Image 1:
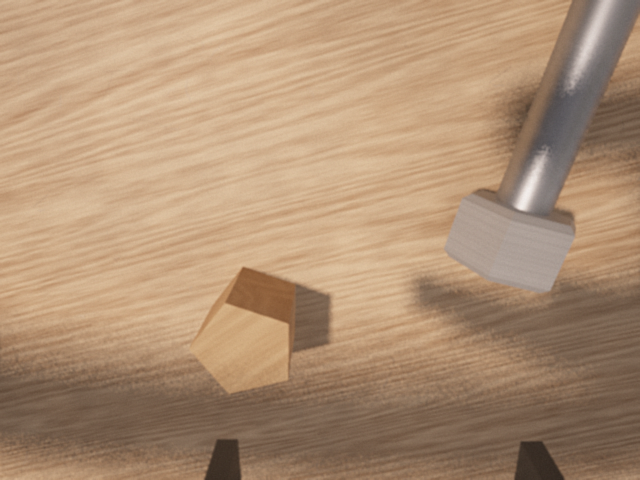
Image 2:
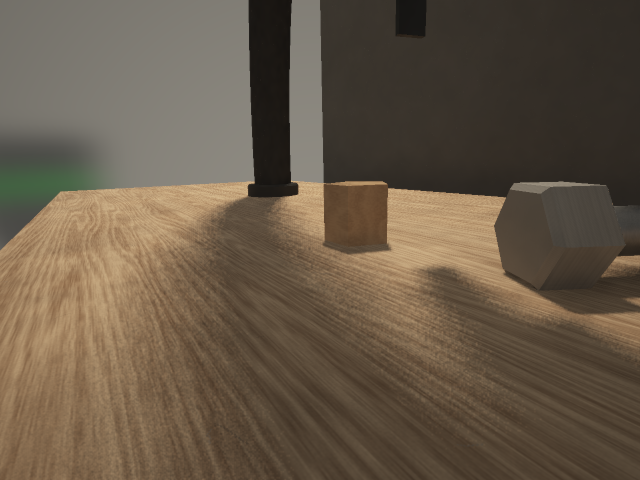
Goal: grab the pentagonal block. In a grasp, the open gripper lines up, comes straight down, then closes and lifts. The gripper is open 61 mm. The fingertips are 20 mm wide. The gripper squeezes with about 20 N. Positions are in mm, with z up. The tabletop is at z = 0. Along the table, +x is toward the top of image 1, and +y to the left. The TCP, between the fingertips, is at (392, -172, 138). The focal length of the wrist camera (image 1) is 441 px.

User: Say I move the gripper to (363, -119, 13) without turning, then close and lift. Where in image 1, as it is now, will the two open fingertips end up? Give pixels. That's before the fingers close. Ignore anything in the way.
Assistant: (187, 316) and (305, 316)

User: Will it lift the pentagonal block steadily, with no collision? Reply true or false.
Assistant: true

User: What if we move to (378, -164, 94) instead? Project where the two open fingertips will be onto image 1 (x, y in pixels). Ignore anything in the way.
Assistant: (244, 397) and (429, 397)

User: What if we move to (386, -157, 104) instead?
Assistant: (214, 395) and (416, 396)
